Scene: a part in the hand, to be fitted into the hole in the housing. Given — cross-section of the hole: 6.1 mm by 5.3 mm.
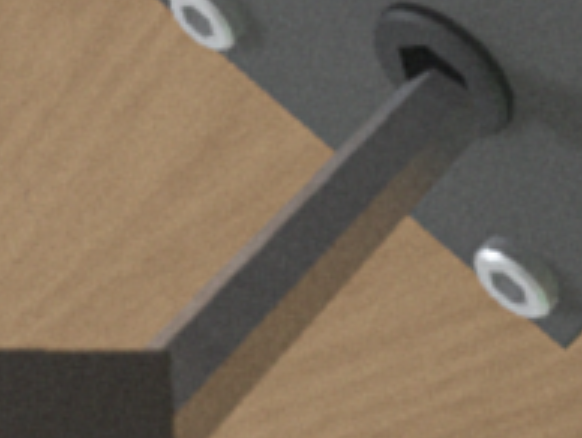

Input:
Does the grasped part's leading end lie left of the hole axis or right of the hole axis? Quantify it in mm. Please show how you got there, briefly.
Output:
Tip at (443, 106), hole at (434, 78)
Gap along the axis ≈ 2.3 mm
Pushed straight in, it lands at (463, 83)
Its miss has a component of 25.0 px right
Scale that way ≈ 16.26 px/mm
Offset = 25.0 / 16.26 = 1.5 mm
Answer: 1.5 mm right

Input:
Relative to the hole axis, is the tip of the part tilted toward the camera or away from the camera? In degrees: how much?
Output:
23 deg away

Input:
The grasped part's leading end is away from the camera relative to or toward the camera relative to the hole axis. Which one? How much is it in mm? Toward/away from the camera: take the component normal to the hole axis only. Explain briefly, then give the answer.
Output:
Tip at (443, 106), hole at (434, 78)
Gap along the axis ≈ 2.3 mm
Pushed straight in, it lands at (463, 83)
Its miss has a component of 15.8 px toward the camera
Scale that way ≈ 7.68 px/mm
Offset = 15.8 / 7.68 = 2.1 mm
Answer: 2.1 mm toward
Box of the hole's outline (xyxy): [398, 44, 471, 111]
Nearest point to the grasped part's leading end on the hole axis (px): (414, 101)
